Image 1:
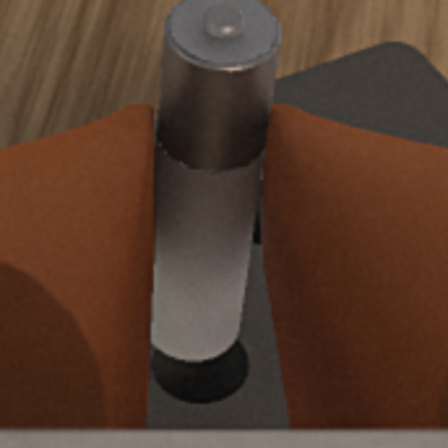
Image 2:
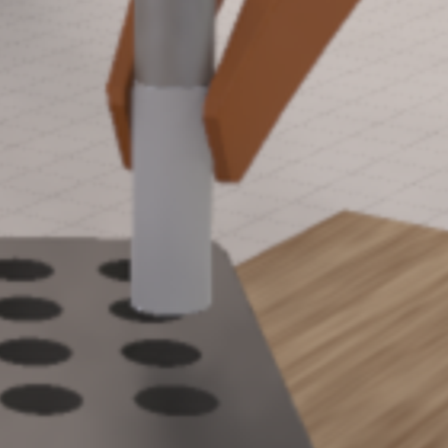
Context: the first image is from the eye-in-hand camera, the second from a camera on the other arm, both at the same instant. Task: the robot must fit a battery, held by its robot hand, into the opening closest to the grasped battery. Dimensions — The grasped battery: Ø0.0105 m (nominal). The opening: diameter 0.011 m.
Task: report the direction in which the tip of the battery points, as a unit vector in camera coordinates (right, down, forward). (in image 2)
[0.02, 0.96, 0.29]
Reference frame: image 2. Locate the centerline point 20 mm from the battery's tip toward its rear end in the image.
(172, 159)
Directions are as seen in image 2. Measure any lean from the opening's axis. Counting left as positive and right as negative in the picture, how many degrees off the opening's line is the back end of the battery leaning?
2°
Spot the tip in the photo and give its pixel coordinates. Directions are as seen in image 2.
(170, 306)
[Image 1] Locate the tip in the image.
(191, 323)
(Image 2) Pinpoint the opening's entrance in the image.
(161, 353)
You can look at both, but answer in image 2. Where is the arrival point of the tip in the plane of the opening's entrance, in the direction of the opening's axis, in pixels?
(167, 354)
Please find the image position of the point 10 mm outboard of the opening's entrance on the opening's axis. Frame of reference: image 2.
(164, 282)
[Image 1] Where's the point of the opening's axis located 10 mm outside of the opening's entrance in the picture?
(201, 306)
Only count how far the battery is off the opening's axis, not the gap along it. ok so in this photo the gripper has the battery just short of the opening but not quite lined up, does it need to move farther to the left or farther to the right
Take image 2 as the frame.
farther to the left
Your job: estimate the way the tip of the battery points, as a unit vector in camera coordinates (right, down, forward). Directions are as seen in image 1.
[-0.06, 0.69, 0.72]
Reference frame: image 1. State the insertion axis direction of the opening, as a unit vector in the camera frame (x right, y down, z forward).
[0.00, 0.73, 0.69]
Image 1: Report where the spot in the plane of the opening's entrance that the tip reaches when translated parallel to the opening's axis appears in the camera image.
(191, 362)
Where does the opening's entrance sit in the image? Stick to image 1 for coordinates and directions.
(200, 364)
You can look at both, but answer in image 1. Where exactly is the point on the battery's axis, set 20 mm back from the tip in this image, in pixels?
(204, 202)
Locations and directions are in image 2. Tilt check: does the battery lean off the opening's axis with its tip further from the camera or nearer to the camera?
Nearer
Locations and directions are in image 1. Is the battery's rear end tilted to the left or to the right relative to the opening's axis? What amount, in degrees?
3 degrees right
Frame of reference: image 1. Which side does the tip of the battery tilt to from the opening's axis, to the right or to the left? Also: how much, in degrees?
3 degrees left
